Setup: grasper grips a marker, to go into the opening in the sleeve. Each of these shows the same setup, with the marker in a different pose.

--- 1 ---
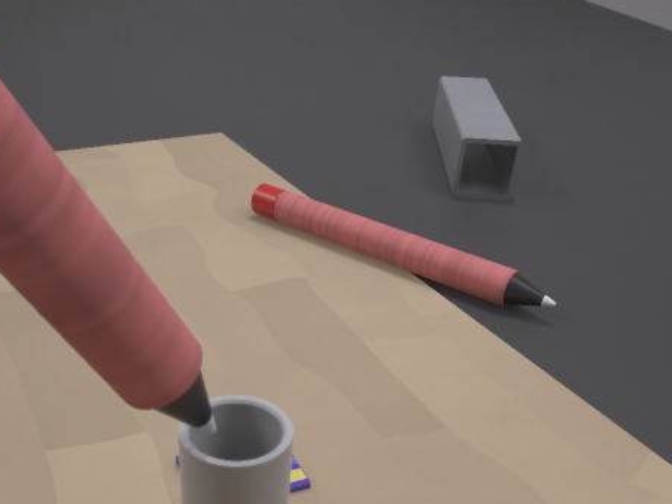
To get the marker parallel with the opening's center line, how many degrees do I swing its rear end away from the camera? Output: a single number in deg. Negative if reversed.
17

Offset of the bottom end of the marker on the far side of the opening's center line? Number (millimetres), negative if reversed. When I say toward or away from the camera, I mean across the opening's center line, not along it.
-2

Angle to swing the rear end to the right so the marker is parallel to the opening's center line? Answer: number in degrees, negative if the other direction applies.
25

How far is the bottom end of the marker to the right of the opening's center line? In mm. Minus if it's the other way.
-4

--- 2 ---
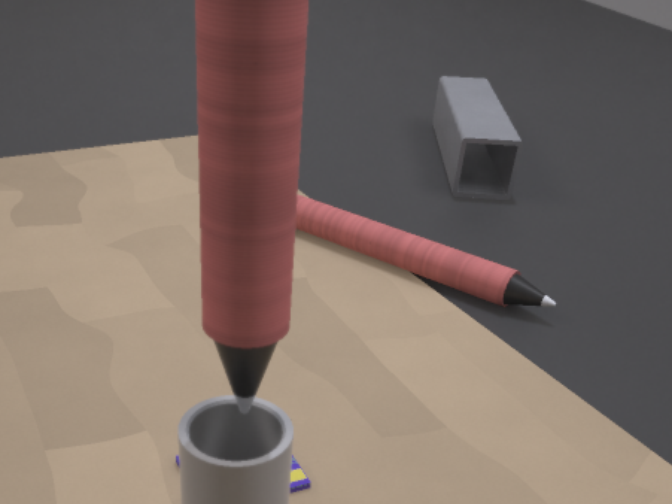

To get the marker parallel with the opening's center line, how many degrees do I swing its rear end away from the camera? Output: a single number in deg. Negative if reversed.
0

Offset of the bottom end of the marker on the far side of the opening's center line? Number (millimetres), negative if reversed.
5

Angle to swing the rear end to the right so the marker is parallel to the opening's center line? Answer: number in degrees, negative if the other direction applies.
0

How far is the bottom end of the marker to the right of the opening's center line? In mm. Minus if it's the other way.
1

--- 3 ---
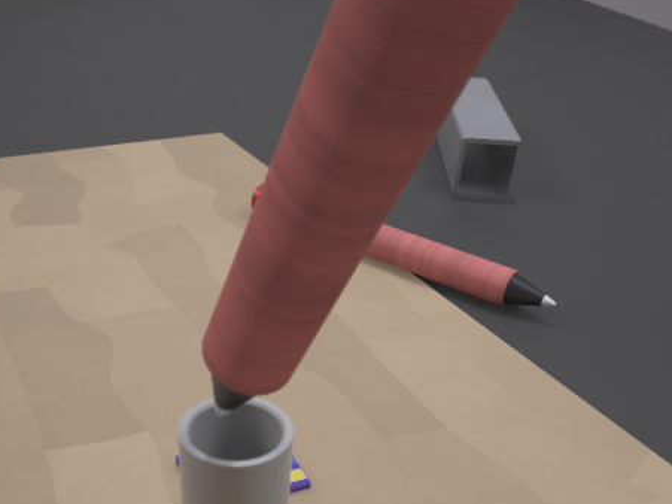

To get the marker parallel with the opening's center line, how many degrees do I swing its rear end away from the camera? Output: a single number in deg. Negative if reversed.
23

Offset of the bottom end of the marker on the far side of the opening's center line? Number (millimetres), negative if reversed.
-2

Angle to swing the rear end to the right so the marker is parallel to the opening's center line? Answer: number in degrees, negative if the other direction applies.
-14

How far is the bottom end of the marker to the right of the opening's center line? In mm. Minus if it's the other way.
-3

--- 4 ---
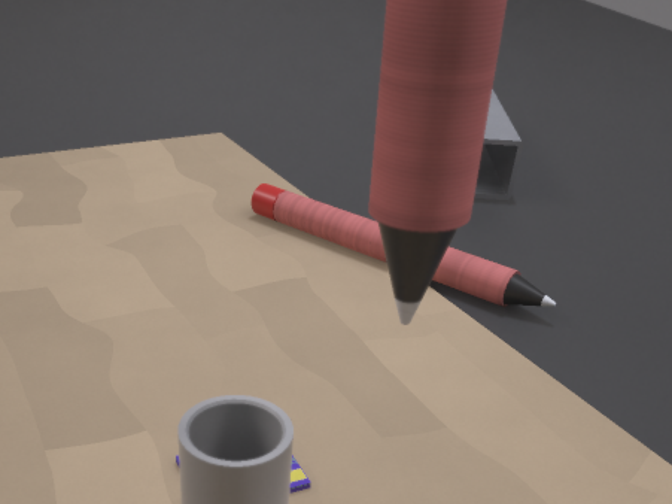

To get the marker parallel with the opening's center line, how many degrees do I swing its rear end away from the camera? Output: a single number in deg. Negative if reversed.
-1

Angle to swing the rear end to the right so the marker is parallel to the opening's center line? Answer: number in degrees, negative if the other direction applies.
2

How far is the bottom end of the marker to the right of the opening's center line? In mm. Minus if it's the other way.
27

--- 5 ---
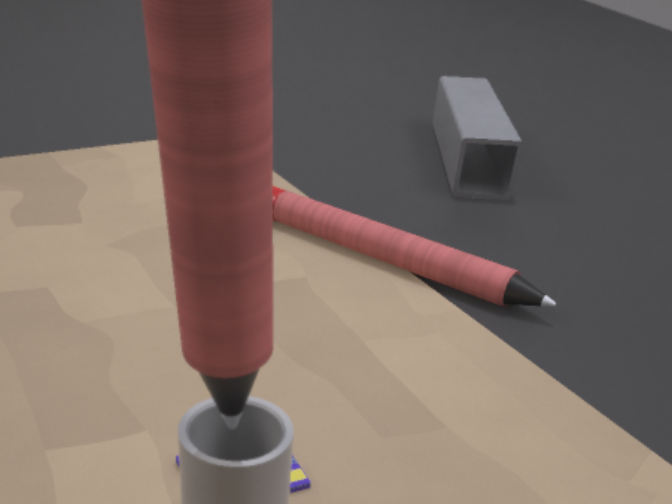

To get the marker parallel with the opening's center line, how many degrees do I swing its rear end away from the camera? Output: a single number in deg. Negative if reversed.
8

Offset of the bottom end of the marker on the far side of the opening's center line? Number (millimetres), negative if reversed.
0

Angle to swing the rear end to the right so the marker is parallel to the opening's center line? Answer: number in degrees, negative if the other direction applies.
3

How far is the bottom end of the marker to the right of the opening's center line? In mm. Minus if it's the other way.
-1

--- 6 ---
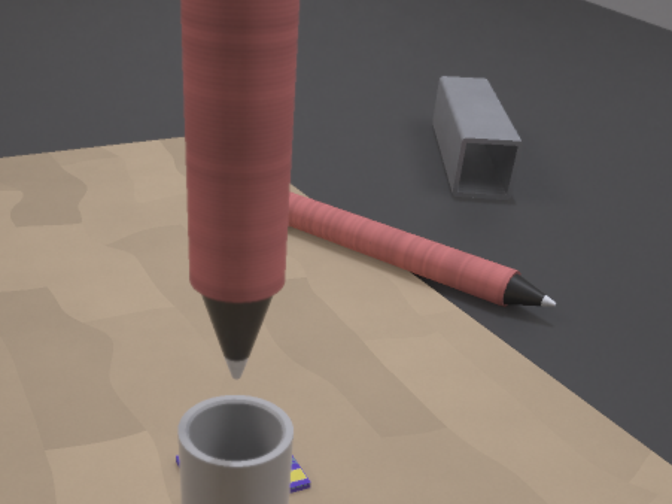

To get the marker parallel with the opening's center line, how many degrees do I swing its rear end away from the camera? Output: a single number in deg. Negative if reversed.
0

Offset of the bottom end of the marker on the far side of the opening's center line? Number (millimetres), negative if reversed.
0

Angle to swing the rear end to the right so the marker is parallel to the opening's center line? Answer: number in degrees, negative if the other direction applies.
0

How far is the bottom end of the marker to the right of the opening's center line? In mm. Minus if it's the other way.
0

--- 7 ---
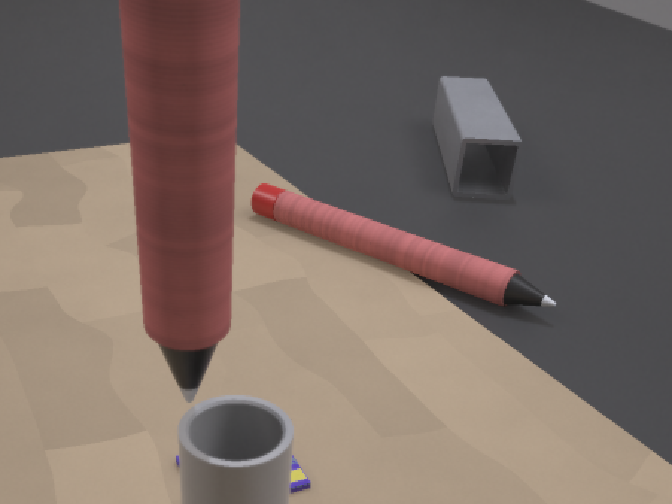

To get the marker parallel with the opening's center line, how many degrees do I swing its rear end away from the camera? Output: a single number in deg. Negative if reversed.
8

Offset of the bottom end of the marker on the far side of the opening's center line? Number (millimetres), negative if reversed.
9

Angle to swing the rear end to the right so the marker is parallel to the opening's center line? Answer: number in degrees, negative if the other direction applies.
-1

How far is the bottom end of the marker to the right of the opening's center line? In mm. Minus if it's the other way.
-8

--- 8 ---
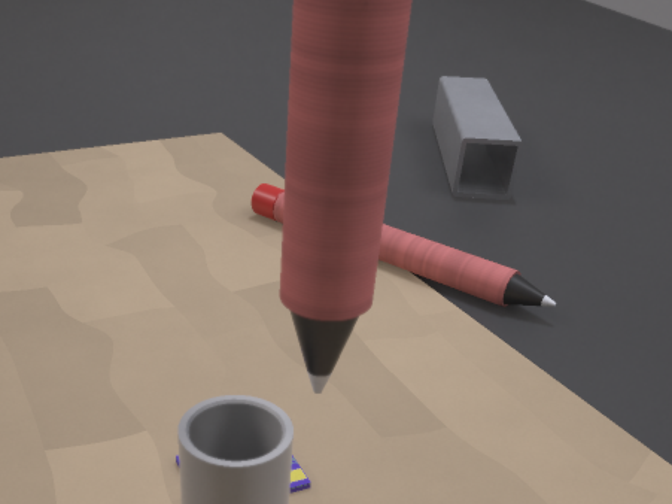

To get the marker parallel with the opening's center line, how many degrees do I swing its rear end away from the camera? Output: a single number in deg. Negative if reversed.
0

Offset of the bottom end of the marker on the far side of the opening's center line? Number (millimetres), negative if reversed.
1

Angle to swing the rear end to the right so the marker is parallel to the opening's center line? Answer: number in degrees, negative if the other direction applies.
0

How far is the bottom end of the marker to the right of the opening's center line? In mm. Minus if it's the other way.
14
